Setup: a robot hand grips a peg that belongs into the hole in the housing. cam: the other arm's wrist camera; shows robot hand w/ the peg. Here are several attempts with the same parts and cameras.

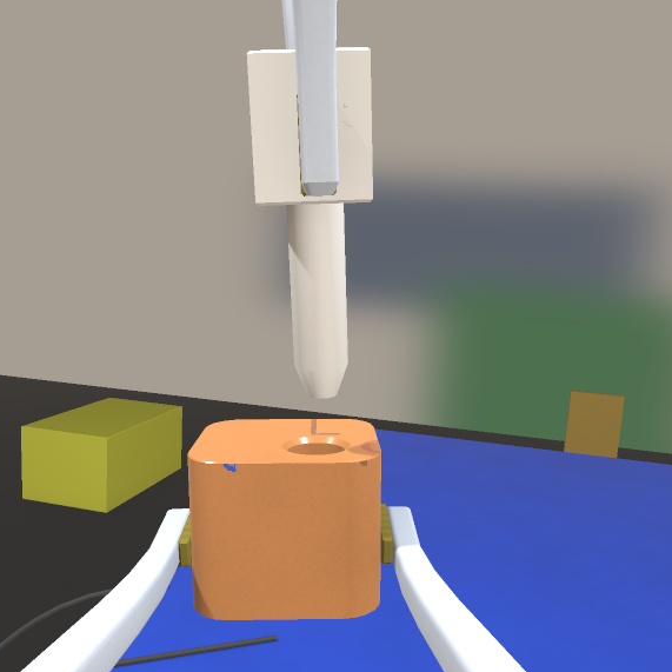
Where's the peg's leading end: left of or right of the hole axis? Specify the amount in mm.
right, 1.3 mm
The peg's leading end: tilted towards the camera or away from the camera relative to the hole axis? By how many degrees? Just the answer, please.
away, 5°
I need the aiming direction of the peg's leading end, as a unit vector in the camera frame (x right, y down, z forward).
[0.03, 0.97, 0.24]

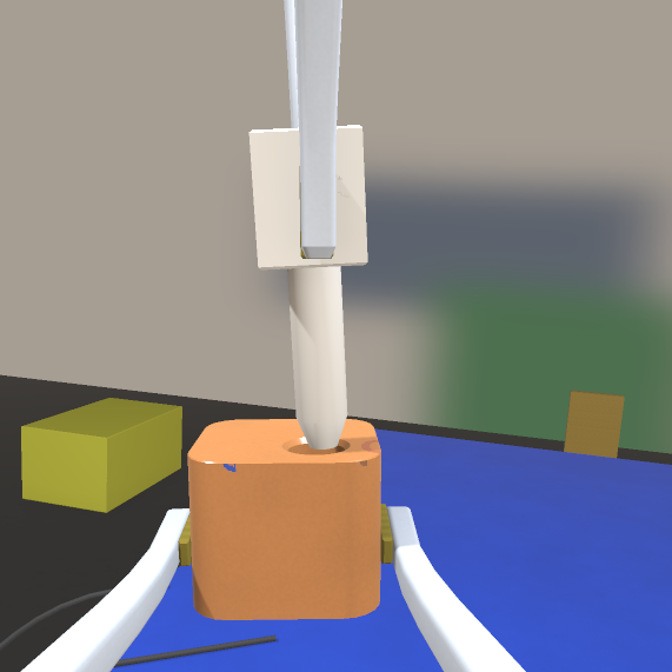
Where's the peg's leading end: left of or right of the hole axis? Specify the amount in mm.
right, 1.5 mm
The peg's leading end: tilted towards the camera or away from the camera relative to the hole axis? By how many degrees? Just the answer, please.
away, 1°
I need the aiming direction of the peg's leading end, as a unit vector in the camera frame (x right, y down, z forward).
[0.05, 0.98, 0.18]

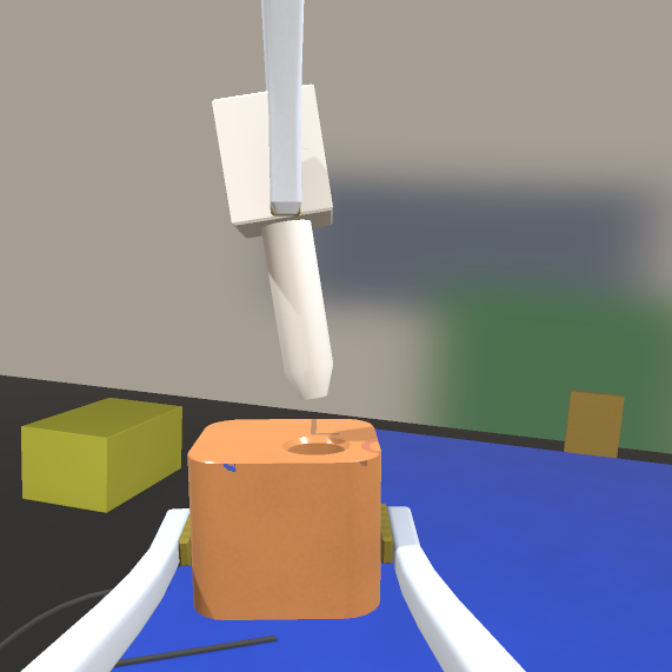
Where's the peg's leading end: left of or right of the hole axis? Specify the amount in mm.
left, 0.5 mm
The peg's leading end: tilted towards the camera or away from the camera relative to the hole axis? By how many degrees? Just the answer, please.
towards, 6°
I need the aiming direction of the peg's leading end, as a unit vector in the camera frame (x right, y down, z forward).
[0.16, 0.99, 0.05]

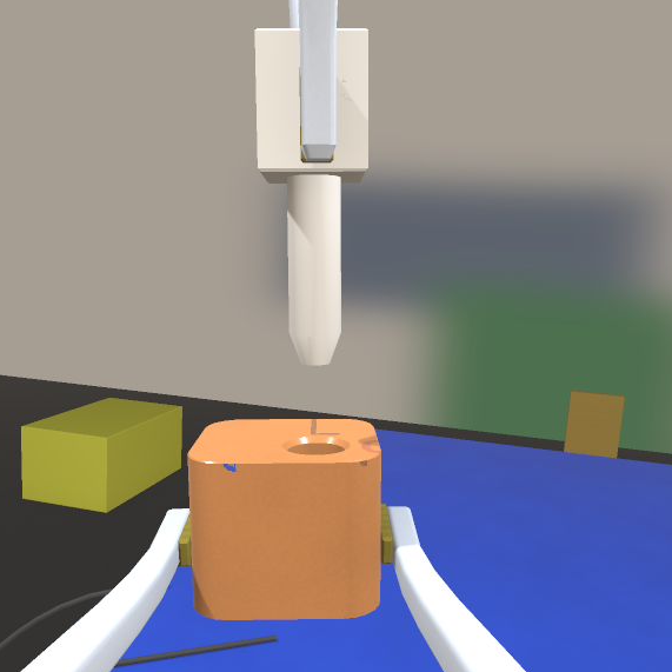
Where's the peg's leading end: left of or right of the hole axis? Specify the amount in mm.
0.0 mm
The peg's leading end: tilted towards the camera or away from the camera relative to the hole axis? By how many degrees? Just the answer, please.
0°
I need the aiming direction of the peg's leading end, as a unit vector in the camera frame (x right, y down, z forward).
[0.00, 0.99, 0.15]

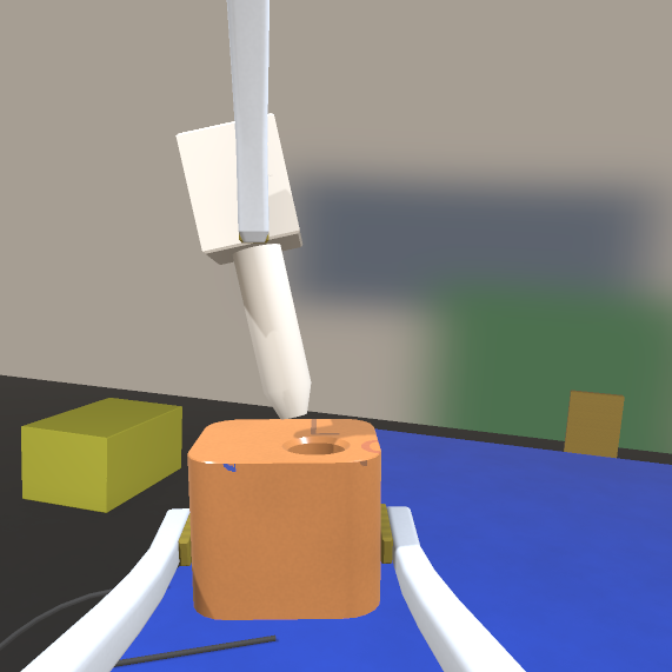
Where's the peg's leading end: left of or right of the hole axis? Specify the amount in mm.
left, 4.6 mm
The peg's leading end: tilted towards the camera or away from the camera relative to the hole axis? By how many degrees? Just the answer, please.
towards, 8°
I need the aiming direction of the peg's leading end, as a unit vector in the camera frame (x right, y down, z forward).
[0.22, 0.98, 0.03]

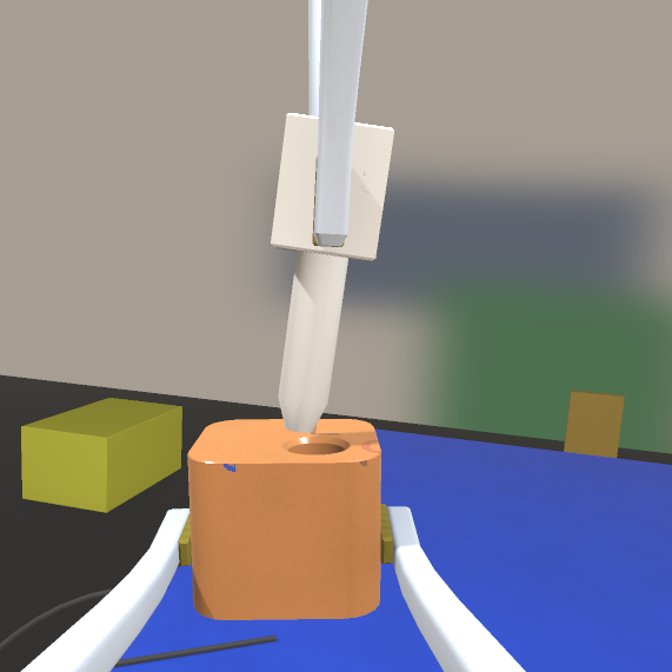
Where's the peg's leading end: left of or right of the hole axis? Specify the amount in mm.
left, 3.5 mm
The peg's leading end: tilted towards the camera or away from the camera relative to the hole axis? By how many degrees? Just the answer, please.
0°
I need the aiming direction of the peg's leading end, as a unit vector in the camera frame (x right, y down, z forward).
[-0.14, 0.98, 0.14]

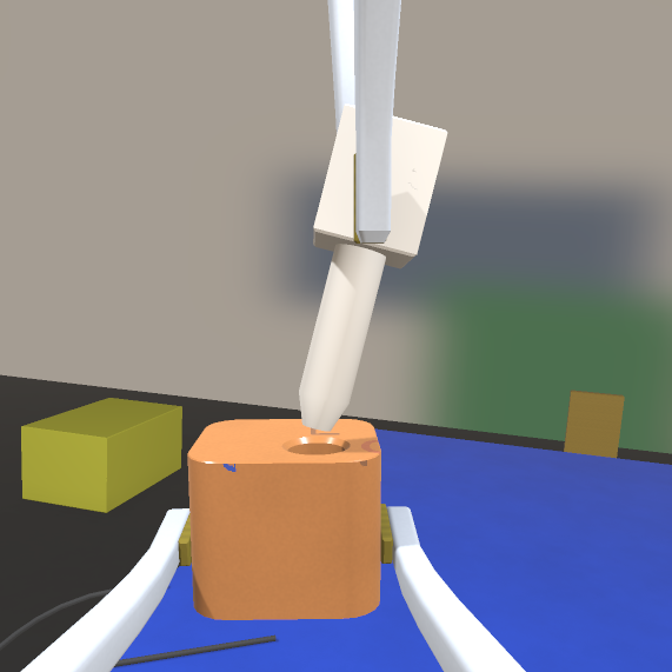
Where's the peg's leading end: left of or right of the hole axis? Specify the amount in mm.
right, 0.1 mm
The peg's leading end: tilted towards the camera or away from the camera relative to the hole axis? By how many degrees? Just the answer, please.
towards, 8°
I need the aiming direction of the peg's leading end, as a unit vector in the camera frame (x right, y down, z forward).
[-0.24, 0.97, 0.01]

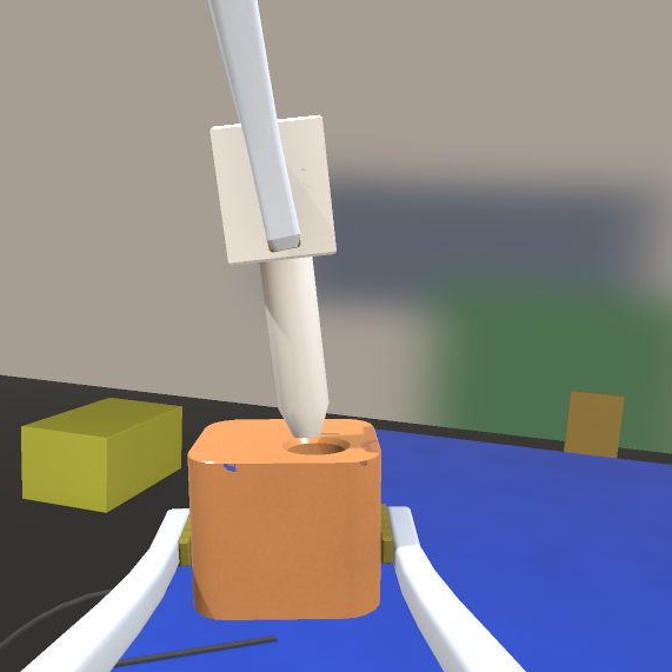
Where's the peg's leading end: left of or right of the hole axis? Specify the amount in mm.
left, 1.8 mm
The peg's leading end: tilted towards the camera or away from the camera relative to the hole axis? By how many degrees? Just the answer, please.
away, 3°
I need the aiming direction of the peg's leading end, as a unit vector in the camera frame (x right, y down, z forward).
[0.11, 0.97, 0.20]
